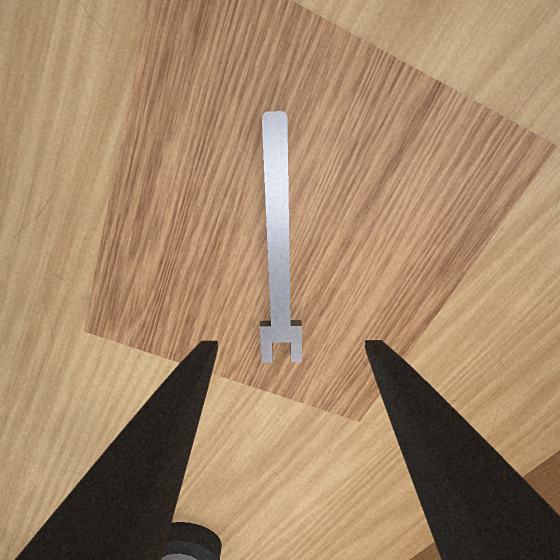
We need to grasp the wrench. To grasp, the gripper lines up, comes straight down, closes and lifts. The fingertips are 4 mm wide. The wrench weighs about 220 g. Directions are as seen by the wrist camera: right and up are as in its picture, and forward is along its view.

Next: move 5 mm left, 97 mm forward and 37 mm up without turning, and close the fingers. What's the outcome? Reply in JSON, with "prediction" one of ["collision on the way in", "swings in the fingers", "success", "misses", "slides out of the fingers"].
{"prediction": "success"}

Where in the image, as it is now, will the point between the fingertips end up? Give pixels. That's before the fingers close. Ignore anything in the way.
[278, 263]
